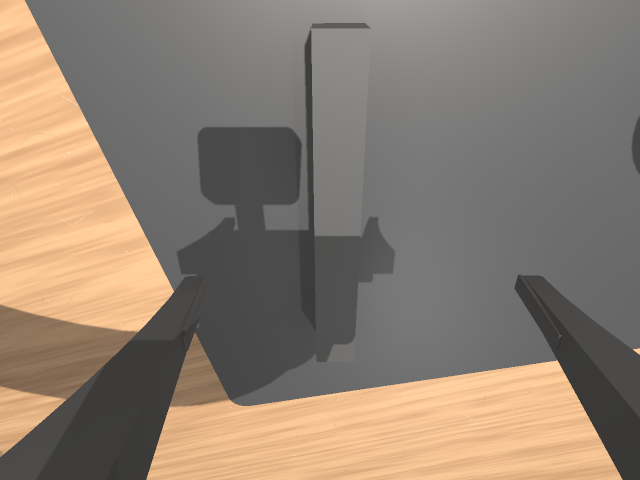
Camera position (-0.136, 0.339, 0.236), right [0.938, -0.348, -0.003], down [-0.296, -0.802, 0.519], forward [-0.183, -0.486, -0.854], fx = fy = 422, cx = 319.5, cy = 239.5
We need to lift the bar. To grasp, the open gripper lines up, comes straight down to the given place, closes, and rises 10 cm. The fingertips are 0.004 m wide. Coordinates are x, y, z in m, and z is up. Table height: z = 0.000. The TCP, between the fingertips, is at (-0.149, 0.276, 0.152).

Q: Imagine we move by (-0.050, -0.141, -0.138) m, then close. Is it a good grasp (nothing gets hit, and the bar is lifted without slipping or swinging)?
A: Yes
